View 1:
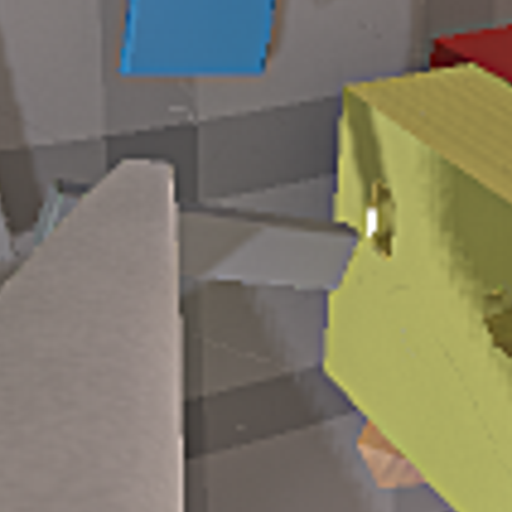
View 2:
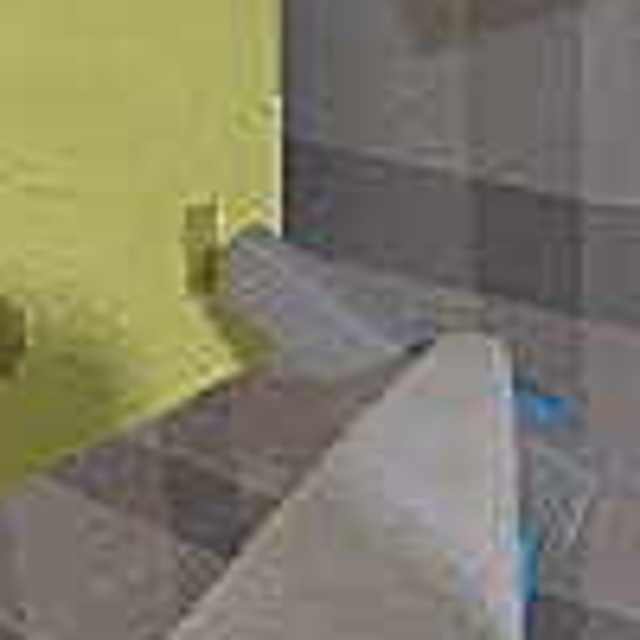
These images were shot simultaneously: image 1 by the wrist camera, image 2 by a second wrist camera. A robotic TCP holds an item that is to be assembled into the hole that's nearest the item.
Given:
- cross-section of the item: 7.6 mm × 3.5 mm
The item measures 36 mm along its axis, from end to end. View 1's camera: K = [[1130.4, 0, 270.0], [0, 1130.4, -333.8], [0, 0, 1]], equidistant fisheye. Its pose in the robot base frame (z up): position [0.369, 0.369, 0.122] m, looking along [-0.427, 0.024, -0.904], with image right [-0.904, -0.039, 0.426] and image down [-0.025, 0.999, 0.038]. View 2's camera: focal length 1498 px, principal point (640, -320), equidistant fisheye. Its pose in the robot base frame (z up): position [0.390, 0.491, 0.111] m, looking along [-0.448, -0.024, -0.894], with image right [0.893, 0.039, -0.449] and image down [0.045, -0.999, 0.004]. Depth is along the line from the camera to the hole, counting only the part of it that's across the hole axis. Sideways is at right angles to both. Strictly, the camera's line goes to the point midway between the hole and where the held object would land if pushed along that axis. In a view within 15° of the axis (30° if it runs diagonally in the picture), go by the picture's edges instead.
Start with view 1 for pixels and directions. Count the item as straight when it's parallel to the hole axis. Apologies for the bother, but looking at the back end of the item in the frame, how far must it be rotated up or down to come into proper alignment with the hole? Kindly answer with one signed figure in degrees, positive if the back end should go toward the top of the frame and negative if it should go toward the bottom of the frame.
-15°

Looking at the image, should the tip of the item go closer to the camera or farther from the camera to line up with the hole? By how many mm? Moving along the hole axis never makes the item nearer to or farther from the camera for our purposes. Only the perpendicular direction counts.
1 mm farther

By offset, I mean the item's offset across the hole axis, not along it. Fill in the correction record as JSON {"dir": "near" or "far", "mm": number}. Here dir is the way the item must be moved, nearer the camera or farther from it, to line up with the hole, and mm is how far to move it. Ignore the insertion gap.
{"dir": "far", "mm": 1}

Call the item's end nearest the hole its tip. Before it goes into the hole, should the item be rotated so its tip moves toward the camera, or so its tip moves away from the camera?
It should be rotated so its tip moves toward the camera.
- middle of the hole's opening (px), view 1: (381, 220)
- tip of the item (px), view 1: (344, 256)
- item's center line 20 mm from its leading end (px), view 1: (190, 239)
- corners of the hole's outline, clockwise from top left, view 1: (374, 181), (393, 197), (388, 260), (369, 242)
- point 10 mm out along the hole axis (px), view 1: (304, 237)
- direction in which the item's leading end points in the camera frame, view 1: [0.84, 0.35, 0.42]
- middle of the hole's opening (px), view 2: (205, 252)
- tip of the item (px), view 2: (237, 259)
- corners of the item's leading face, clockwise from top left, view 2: (235, 233), (255, 224), (239, 285), (218, 294)
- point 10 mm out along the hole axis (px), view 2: (292, 283)
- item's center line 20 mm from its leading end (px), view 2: (420, 393)
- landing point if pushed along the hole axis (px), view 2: (183, 240)
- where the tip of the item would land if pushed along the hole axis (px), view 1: (391, 245)

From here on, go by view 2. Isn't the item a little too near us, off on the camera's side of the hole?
Yes
